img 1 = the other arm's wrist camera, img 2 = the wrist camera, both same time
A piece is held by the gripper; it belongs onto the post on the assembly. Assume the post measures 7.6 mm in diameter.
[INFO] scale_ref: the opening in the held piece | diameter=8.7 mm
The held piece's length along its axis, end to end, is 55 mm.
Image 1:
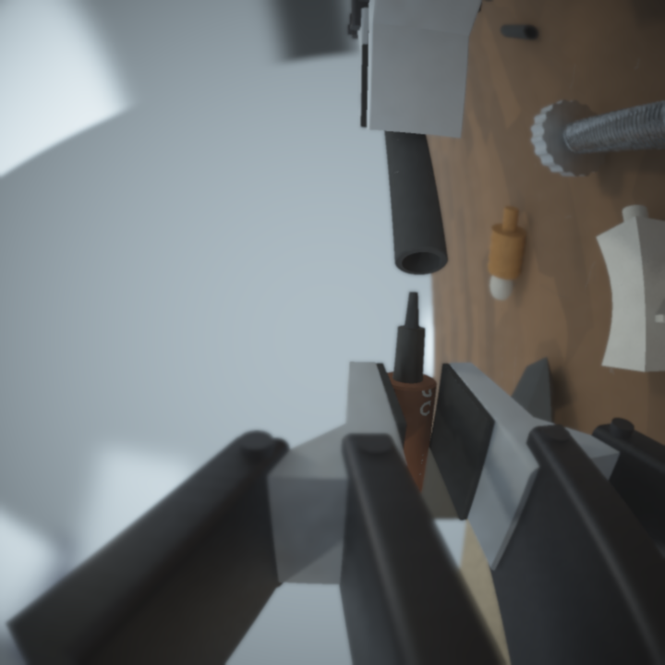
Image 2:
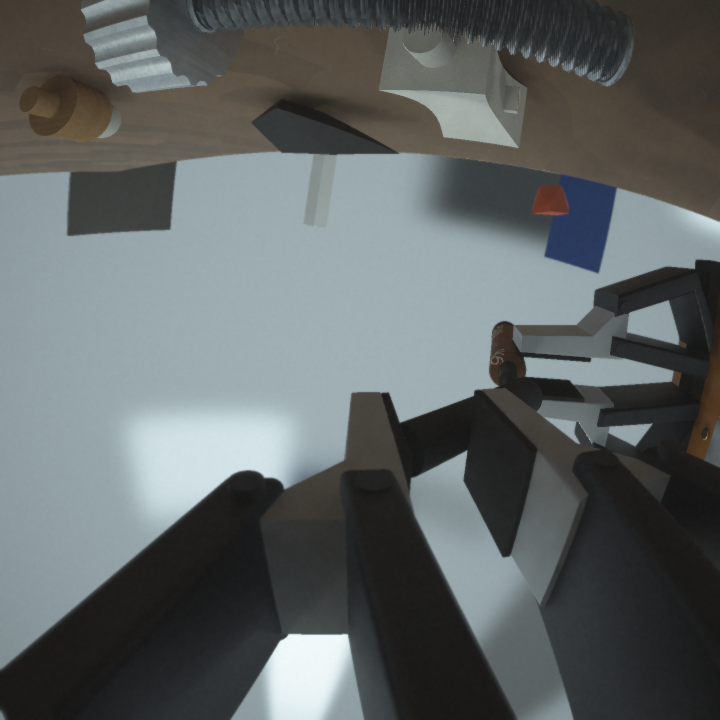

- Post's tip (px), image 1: [413, 291]
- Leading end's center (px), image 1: [421, 262]
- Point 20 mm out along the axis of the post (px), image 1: [416, 206]
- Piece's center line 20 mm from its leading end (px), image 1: [413, 194]
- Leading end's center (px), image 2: [526, 395]
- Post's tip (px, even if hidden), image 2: [508, 387]
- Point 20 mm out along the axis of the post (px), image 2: [509, 409]
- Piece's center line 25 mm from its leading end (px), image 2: [483, 416]
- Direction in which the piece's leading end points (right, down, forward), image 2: [0.78, -0.15, 0.61]
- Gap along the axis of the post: 0.0068 m
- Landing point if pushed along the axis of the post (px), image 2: [524, 389]
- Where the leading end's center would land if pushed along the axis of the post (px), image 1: [420, 293]

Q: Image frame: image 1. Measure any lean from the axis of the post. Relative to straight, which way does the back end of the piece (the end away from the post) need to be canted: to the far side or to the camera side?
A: Camera side

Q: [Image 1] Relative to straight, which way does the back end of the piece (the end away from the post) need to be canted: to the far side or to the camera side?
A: Camera side

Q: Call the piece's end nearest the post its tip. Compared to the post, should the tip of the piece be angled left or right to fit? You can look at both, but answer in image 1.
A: Left.

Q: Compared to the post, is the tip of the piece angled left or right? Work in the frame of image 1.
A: Right.

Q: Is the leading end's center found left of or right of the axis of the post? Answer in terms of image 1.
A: Right

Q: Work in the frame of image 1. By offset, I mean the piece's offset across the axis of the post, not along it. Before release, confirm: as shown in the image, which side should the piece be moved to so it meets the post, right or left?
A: Left

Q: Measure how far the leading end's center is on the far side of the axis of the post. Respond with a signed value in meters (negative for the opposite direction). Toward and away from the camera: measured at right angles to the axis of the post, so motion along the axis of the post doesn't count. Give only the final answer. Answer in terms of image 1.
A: -0.0053

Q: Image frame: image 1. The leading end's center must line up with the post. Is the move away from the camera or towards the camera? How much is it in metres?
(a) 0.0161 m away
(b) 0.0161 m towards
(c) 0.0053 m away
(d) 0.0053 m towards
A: c
